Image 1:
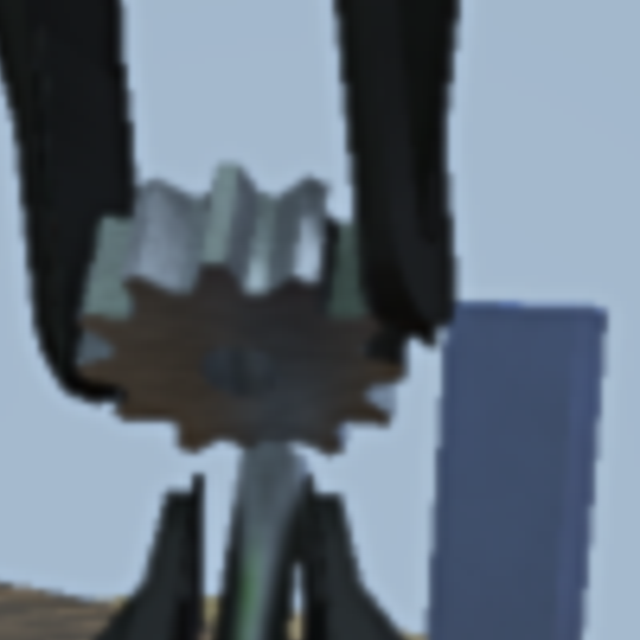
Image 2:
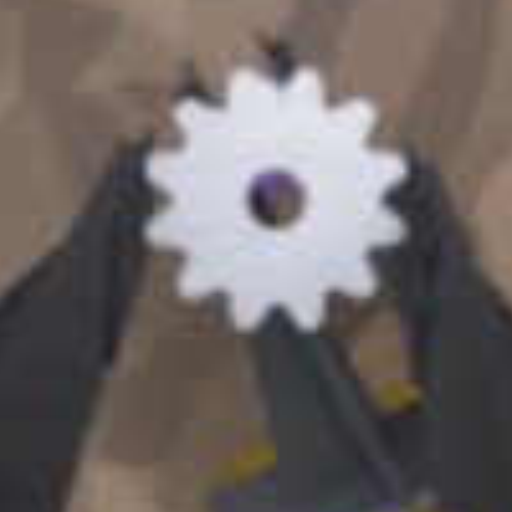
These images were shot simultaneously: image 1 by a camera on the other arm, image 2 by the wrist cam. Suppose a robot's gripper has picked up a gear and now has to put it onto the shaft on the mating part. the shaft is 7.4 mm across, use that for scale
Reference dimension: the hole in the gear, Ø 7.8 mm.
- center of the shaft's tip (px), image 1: (275, 454)
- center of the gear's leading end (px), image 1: (240, 372)
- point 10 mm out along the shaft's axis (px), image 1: (285, 375)
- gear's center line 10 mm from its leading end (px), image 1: (252, 289)
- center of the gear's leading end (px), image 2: (275, 205)
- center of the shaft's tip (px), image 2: (258, 101)
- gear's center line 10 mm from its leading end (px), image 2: (276, 200)
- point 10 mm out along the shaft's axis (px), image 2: (258, 89)
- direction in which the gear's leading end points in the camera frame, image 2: [-0.06, 0.01, 1.00]
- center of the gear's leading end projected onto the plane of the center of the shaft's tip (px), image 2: (275, 205)
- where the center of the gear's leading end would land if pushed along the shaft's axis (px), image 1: (240, 374)
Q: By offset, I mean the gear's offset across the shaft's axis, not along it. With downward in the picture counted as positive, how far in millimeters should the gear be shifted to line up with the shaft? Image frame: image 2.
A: -13 mm
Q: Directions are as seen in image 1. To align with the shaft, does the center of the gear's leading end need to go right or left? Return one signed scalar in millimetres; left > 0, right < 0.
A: -4
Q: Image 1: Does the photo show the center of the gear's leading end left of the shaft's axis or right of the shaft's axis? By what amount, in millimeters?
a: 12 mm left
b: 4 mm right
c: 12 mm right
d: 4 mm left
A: d
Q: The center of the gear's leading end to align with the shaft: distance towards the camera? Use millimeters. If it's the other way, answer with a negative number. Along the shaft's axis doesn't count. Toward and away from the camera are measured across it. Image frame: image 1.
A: -13
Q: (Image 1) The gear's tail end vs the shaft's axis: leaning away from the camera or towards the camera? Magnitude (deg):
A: 0.3° towards
